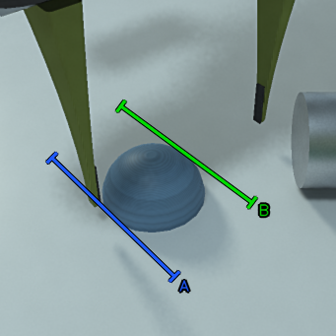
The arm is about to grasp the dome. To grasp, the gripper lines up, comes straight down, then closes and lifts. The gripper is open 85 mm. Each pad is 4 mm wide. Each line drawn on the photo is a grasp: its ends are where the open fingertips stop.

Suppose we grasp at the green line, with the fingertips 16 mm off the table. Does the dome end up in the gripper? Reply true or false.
false
